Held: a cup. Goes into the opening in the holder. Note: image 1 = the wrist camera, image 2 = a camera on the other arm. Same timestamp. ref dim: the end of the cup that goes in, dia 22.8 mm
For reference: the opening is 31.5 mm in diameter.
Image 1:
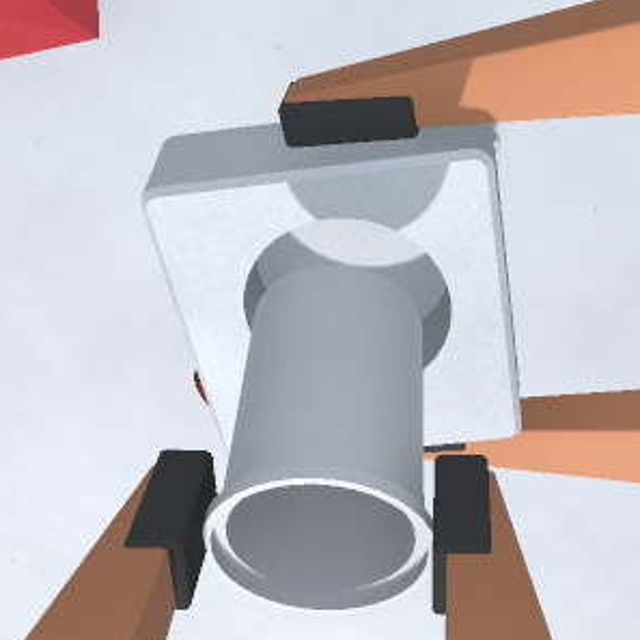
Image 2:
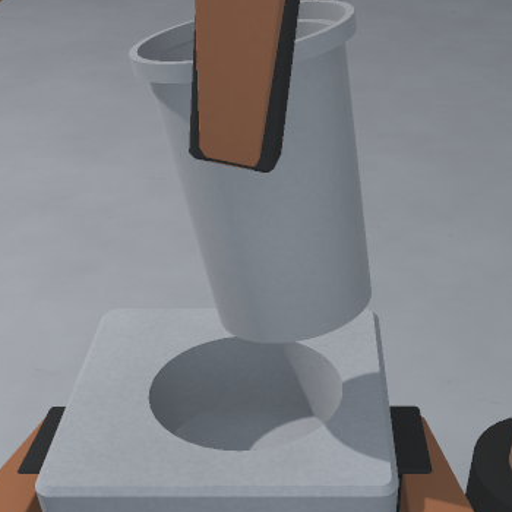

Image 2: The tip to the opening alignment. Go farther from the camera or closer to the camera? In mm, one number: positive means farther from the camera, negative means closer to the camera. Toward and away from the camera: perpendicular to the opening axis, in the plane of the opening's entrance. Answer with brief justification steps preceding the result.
Image 2: tip at (294, 301), opening at (246, 387)
Image 1: tip at (338, 329), opening at (347, 311)
Let g be the gap along the axis, d the offset away from image 2's camera, and s the offset to the right in image 2
s ≈ 8.1 mm
In image 2 it looks 12.3 mm out along the axis: 0.81 g + 0.59 d - 0.02 s = 12.3
In image 1 it looks -1.0 mm across the axis (right is positive): -0.94 d - 0.34 s = -1.0
Solving: g = 16.7 mm, d = -1.9 mm
Answer: 1.9
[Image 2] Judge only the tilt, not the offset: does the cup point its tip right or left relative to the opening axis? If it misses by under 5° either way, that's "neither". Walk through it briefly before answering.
Tip at (294, 301)
10 mm back along its center line: (282, 238)
If it were straight, that would be at (293, 238)
The difference has a component of 11.1 px left
At about 7.15 px/mm, that's 11.1 / 7.15 = 1.6 mm
Its tail end leans asin(1.6 / 10) = 9° that way, so its tip points right
Answer: Right
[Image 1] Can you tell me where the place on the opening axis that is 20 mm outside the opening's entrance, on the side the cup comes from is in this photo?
(338, 392)
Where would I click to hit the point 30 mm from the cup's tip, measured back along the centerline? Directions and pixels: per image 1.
(323, 505)
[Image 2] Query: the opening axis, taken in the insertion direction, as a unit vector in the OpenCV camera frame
[0.00, 0.77, 0.64]
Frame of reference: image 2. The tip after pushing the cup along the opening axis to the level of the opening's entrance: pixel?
(296, 392)
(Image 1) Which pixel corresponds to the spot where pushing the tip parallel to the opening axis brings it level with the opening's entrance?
(346, 263)
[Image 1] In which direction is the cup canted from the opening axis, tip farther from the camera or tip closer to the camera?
Closer
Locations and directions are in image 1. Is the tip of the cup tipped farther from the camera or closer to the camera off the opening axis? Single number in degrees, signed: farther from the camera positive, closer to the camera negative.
-9
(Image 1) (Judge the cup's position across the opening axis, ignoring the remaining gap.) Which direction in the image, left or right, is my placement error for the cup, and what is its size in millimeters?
Left, 1.0 mm
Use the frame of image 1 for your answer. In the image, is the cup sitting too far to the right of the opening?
No
